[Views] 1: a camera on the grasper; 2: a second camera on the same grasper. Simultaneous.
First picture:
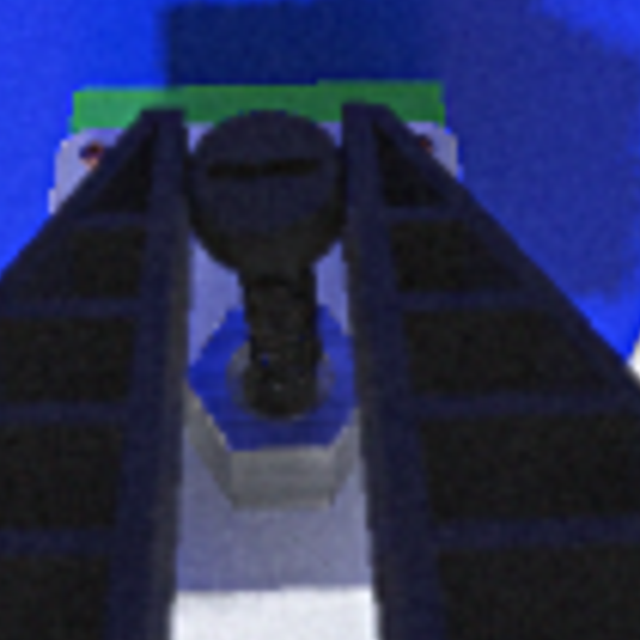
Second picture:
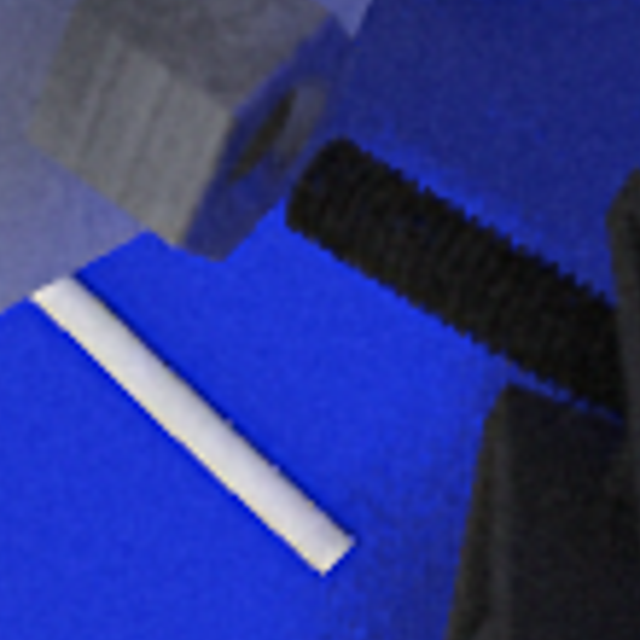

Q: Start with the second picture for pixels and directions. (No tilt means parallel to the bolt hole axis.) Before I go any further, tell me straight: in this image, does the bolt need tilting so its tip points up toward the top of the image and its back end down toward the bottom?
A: Yes
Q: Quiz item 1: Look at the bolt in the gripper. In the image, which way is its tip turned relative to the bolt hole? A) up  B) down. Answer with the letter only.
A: B
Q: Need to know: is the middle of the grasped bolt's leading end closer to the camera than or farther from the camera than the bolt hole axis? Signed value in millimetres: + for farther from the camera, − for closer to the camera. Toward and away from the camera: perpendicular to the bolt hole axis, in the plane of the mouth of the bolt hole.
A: +0.7
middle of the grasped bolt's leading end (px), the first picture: (287, 357)
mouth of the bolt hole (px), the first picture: (279, 376)
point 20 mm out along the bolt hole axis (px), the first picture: (278, 275)
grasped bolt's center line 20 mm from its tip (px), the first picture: (274, 258)
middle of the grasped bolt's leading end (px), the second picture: (314, 181)
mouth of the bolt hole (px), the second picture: (276, 146)
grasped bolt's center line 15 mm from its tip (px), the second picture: (493, 290)
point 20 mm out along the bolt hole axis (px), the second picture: (511, 302)
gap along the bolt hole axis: 3.6 mm
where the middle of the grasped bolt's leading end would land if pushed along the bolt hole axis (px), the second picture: (274, 154)
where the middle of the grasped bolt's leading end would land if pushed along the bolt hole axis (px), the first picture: (287, 373)
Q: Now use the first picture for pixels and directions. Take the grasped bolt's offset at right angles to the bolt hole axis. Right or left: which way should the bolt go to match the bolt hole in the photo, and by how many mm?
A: Left, 0.8 mm
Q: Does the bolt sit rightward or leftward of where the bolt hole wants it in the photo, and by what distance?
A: Rightward, 0.8 mm
